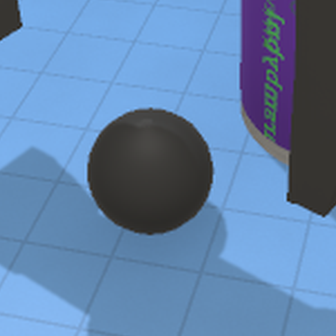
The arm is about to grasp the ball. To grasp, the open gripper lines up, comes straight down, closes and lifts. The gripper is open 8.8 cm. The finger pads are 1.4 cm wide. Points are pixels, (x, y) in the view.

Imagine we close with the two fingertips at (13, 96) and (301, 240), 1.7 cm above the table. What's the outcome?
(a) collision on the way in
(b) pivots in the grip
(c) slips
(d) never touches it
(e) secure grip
e
